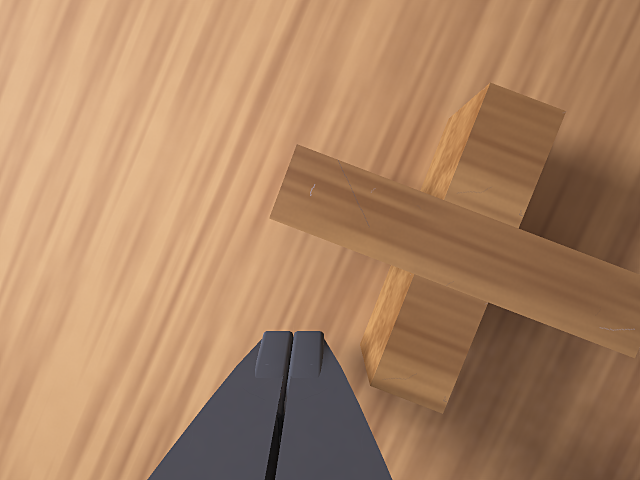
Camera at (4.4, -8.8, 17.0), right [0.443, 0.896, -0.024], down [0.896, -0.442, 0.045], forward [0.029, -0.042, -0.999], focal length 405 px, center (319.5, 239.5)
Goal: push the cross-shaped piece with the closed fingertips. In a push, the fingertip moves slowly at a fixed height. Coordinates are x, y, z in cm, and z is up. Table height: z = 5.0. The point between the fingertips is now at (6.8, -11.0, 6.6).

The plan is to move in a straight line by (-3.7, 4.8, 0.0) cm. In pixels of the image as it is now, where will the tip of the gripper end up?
(398, 133)

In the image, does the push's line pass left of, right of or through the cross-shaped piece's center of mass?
Left of it

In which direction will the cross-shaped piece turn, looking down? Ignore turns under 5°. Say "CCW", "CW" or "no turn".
CW

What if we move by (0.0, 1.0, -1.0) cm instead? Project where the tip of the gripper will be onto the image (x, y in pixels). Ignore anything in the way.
(330, 318)

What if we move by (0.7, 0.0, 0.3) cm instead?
(305, 373)

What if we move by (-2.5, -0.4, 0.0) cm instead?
(239, 266)

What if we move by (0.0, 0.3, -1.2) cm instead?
(305, 327)

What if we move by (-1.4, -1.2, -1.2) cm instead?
(241, 306)
